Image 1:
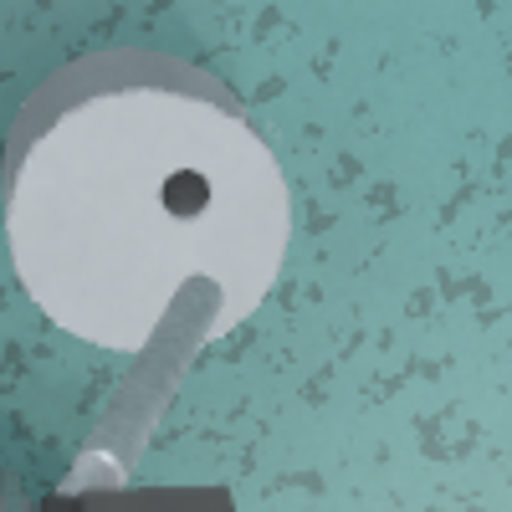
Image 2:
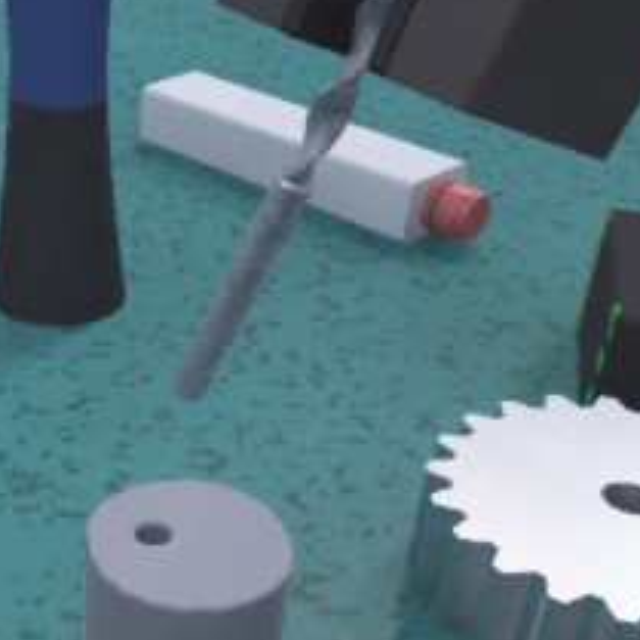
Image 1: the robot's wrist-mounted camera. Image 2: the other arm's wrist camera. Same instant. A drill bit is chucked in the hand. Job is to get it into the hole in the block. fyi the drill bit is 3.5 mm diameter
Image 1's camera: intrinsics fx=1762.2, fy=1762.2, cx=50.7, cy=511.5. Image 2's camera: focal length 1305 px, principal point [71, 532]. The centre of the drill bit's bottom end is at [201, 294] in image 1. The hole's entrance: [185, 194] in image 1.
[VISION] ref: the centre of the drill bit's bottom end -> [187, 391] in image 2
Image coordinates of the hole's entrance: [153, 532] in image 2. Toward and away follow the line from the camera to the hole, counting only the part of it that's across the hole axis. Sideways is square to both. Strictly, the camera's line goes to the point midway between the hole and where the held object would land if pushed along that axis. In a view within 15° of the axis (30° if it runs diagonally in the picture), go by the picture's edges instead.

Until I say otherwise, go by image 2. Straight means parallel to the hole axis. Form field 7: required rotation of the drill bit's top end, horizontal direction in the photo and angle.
Left, 17°
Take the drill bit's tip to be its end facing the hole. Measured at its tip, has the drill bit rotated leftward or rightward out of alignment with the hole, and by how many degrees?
Leftward, 17°
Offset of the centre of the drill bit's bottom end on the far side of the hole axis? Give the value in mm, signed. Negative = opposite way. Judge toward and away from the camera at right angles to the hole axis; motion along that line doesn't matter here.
0.9
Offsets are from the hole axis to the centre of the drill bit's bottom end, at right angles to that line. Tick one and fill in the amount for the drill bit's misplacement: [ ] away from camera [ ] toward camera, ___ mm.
Away from camera, 0.9 mm
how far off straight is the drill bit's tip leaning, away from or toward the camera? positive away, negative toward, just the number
+13°
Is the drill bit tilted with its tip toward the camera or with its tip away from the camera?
It's tilted 13° with its tip away from the camera.
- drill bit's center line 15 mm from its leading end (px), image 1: [148, 386]
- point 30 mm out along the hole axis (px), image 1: [237, 318]
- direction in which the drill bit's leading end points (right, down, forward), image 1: [0.30, -0.51, 0.80]
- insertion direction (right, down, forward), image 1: [-0.05, -0.44, 0.90]
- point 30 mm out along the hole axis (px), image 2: [168, 282]
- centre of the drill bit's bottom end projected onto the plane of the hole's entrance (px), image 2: [176, 529]
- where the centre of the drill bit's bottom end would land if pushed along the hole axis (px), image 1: [175, 225]
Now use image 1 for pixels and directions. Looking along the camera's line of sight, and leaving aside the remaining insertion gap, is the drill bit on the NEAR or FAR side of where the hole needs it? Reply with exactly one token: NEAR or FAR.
FAR
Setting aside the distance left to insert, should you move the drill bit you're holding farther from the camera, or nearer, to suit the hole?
Nearer
